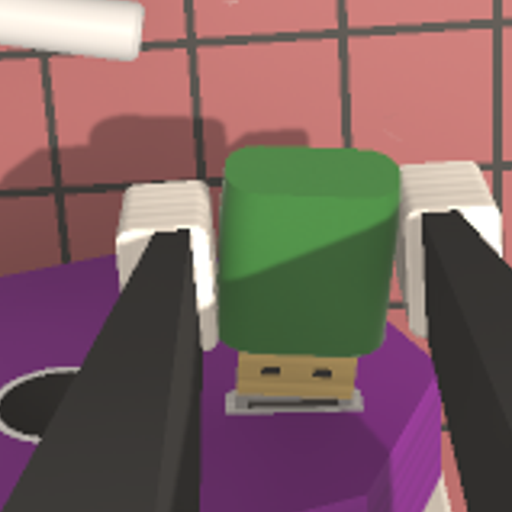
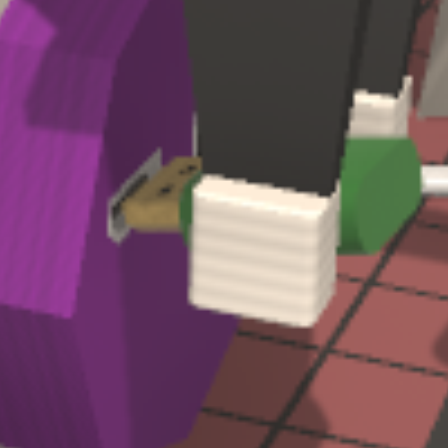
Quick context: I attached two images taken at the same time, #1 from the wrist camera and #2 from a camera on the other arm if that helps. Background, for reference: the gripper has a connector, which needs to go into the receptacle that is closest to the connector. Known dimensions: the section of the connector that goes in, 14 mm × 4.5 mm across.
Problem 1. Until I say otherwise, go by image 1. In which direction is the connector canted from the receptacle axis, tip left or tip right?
left
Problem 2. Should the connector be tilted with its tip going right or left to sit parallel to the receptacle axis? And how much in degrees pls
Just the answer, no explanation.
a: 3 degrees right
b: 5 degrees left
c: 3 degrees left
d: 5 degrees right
d
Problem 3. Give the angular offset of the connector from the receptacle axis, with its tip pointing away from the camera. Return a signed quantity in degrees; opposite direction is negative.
15
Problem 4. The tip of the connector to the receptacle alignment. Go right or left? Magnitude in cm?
left, 0.02 cm
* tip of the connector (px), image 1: (293, 385)
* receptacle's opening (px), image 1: (292, 397)
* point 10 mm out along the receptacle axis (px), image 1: (290, 324)
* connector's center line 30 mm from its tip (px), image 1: (311, 188)
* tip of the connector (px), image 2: (151, 197)
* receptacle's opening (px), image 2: (135, 198)
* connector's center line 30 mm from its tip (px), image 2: (371, 194)
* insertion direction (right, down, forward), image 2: [-0.95, -0.17, 0.26]
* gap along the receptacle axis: 0.21 cm
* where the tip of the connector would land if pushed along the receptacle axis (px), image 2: (135, 193)
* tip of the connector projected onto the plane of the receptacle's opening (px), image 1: (294, 400)
